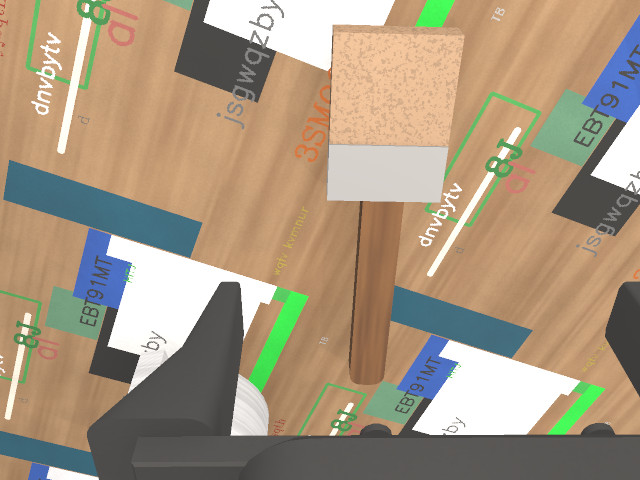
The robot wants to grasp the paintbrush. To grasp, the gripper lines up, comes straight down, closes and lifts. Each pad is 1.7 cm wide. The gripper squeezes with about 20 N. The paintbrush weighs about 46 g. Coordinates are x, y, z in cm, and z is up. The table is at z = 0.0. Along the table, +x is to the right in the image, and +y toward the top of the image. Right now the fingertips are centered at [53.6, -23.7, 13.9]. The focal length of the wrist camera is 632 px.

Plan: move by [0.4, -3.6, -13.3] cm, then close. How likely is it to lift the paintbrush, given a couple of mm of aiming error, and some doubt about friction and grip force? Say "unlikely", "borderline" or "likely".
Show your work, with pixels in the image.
Open fingertips: [284, 181] and [478, 182]
Their height above the table: 0.6 cm
Way in: clear.
The fingers overlap it by 0.7 cm from their tips.
Width at the pads: 4.8 cm
Once gripped, the pads press on it head-on.
Weight: about 46 g
Center of mass: [382, 194], 0.5 cm horizontally from the middle of where it's gripped
The pads can hold that.
Answer: likely
